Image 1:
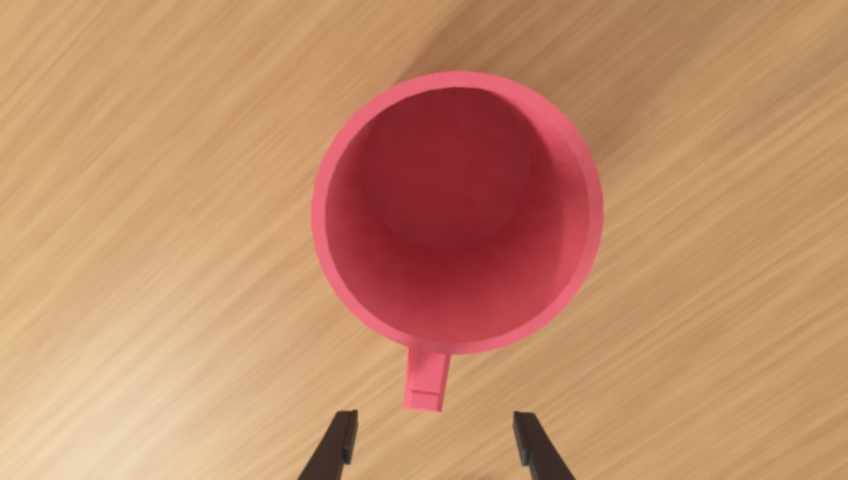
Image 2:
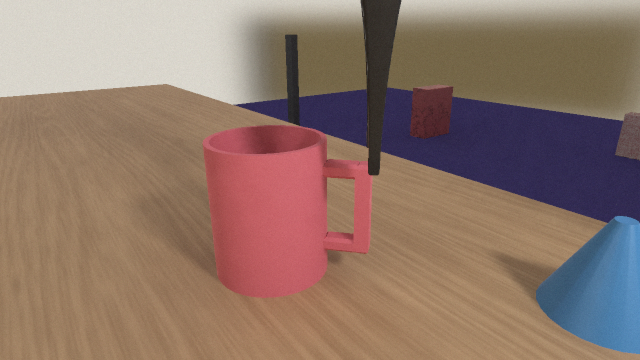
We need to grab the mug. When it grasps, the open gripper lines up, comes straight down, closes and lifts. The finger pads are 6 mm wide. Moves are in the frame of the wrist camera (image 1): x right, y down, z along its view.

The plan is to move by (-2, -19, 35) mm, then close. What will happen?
It's held firmly, and lifts cleanly.

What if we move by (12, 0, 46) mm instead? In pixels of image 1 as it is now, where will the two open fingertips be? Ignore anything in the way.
(403, 378) and (524, 379)

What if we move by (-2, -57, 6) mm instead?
(353, 230) and (502, 231)

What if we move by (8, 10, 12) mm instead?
(388, 435) and (532, 437)

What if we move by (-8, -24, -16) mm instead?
(323, 350) and (494, 351)

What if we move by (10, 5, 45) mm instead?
(397, 391) and (518, 392)

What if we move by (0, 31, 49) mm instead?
(373, 456) and (492, 457)

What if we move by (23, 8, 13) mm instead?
(434, 428) and (577, 430)
